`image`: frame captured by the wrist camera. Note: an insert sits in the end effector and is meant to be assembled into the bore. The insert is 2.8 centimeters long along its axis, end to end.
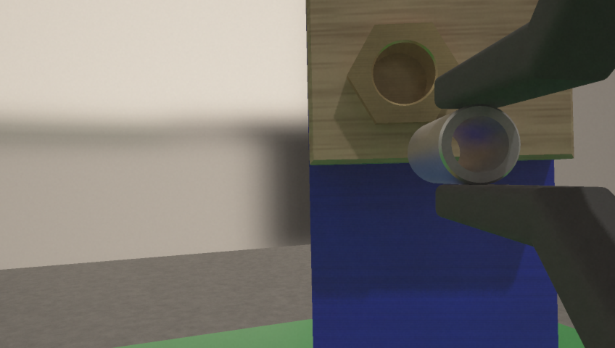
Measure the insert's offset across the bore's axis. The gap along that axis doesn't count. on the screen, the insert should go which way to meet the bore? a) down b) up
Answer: b

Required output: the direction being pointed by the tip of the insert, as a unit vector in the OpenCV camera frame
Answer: [0.03, 0.01, 1.00]

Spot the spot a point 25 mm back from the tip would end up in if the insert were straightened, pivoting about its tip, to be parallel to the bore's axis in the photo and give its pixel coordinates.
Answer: [470, 146]

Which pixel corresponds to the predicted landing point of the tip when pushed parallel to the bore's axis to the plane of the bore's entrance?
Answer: [431, 153]

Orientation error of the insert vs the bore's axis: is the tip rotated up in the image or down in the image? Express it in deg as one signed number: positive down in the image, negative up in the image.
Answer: 1

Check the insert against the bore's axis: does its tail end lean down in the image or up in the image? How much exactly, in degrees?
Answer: up, 1°

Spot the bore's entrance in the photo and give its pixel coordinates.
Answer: [404, 72]

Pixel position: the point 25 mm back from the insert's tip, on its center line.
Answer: [475, 145]

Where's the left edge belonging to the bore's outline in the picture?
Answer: [373, 73]

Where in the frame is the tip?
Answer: [438, 152]

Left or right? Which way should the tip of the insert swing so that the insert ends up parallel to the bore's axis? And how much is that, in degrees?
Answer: right, 2°

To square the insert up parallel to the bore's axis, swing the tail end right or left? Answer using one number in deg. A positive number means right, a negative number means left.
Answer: -2

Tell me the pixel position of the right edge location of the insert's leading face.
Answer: [469, 152]
